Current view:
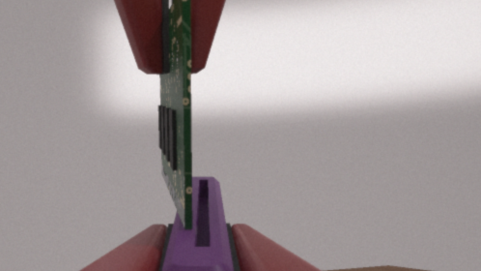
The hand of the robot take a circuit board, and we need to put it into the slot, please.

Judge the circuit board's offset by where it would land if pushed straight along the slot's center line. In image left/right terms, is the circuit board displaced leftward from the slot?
Yes
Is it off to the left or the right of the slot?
left
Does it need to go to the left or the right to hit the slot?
right
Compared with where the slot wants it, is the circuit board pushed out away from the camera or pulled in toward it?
Pushed out
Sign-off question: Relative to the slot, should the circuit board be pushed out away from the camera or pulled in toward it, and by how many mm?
In toward the camera, 9.5 mm
